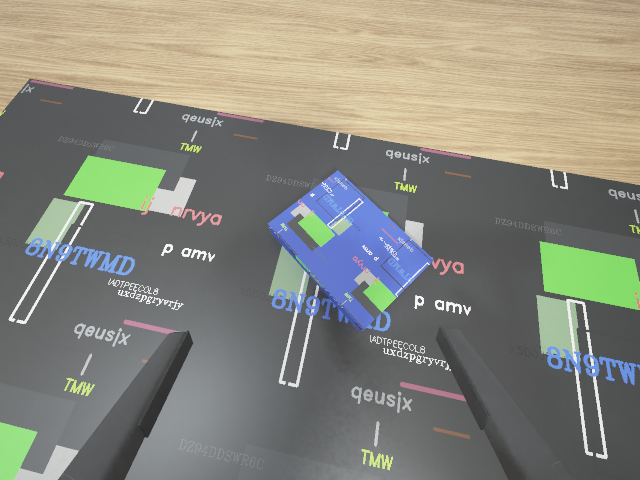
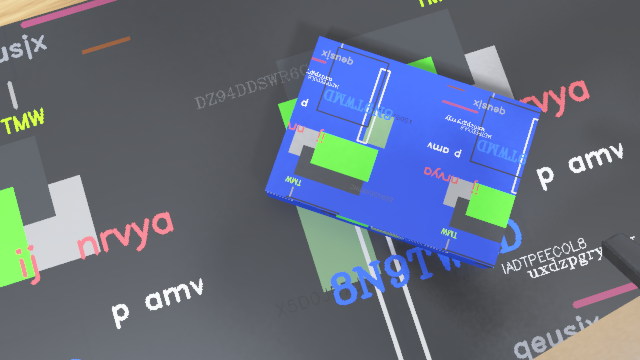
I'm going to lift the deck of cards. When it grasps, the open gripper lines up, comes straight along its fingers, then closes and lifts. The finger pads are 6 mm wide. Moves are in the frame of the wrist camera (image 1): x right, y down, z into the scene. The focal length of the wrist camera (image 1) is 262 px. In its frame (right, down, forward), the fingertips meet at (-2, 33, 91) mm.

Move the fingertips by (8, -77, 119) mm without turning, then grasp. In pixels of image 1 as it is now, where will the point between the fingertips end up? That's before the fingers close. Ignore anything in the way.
(327, 185)

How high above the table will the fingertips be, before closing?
9 mm

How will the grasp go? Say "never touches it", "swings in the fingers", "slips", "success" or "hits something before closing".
slips
